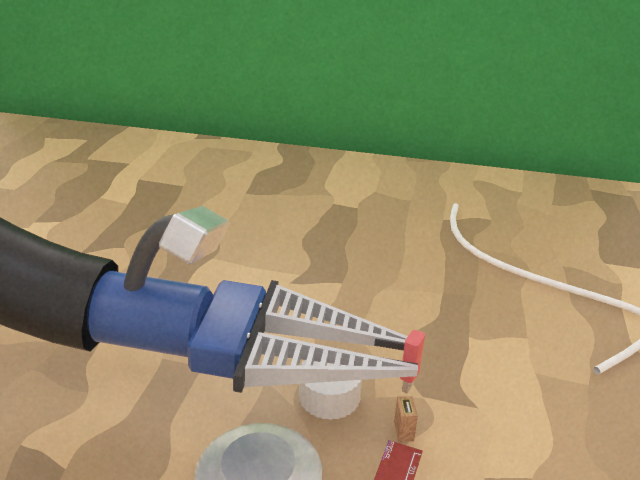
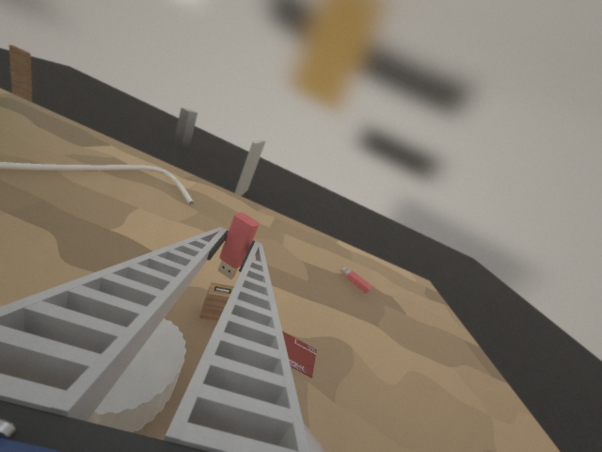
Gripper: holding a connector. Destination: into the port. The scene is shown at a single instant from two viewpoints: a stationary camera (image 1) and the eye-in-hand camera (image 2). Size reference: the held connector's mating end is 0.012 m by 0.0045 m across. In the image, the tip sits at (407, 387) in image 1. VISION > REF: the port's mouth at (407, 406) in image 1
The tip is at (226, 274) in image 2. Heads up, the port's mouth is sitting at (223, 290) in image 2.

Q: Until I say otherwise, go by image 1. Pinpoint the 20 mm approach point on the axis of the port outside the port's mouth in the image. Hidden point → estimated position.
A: (410, 386)
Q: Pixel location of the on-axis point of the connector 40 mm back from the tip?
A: (414, 345)
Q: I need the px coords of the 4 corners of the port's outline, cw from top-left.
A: (402, 399), (409, 399), (412, 412), (405, 412)
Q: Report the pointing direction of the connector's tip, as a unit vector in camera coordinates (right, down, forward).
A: [-0.04, 0.84, 0.54]
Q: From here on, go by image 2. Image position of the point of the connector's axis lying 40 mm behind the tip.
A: (243, 227)
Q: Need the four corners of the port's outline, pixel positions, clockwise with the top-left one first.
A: (214, 286), (231, 289), (231, 294), (213, 291)
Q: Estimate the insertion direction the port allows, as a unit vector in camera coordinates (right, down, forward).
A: [-0.42, 0.83, 0.38]
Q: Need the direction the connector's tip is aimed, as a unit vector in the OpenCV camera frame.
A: [-0.41, 0.83, 0.37]
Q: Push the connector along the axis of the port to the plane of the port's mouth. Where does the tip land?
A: (219, 290)
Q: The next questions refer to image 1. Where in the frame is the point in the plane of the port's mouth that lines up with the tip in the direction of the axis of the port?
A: (405, 403)
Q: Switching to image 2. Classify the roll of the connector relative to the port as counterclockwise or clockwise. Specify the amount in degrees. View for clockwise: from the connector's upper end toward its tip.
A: clockwise, 34 degrees
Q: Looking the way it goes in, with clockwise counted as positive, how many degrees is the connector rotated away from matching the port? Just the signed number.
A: +34
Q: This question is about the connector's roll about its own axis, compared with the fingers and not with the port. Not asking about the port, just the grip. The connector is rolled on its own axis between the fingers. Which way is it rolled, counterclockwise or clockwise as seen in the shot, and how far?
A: Clockwise, 20°
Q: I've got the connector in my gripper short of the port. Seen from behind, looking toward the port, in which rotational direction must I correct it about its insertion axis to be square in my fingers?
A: Counter-clockwise
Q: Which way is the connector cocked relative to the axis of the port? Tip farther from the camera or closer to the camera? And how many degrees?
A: closer, 1 degree
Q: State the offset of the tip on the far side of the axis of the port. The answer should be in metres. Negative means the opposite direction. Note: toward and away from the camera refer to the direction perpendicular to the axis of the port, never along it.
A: -0.0012
